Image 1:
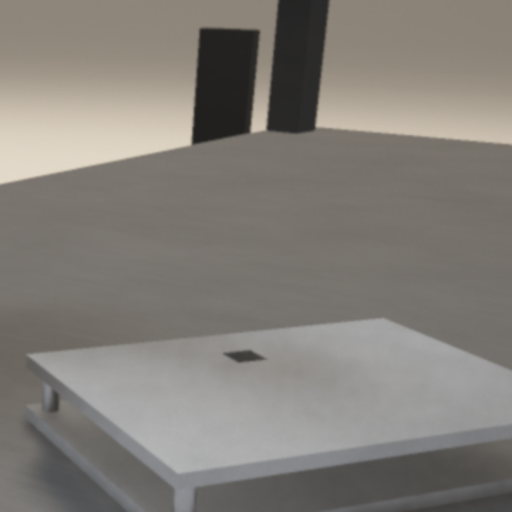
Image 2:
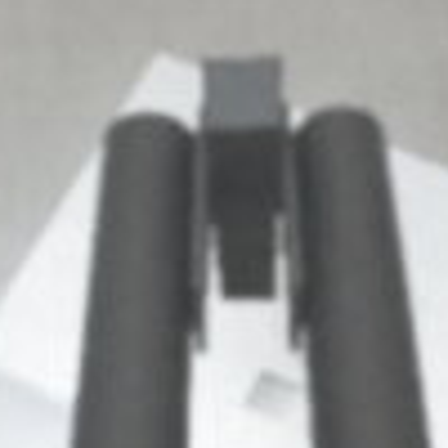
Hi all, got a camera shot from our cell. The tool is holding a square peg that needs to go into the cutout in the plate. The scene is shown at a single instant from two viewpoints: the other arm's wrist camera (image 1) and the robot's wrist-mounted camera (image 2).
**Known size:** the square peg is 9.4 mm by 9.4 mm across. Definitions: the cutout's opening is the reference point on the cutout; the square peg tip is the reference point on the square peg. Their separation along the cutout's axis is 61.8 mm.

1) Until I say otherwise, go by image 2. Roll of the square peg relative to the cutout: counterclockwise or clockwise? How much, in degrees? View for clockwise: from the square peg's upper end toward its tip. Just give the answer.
27° counterclockwise

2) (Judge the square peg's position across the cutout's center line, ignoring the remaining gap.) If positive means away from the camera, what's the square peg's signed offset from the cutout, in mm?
+4 mm

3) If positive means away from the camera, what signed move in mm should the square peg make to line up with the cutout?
-4 mm
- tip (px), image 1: [290, 131]
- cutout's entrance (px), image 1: [244, 356]
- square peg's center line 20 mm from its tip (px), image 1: [298, 50]
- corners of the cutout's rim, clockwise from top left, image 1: [221, 352], [249, 349], [268, 359], [238, 362]
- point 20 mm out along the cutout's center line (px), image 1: [251, 287]
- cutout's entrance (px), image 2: [271, 396]
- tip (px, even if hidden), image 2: [247, 276]
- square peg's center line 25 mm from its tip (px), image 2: [245, 214]
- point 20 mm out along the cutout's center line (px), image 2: [273, 371]
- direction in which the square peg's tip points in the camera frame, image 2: [0.03, 0.55, 0.83]
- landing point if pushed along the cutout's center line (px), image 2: [249, 377]
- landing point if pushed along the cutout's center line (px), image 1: [266, 355]
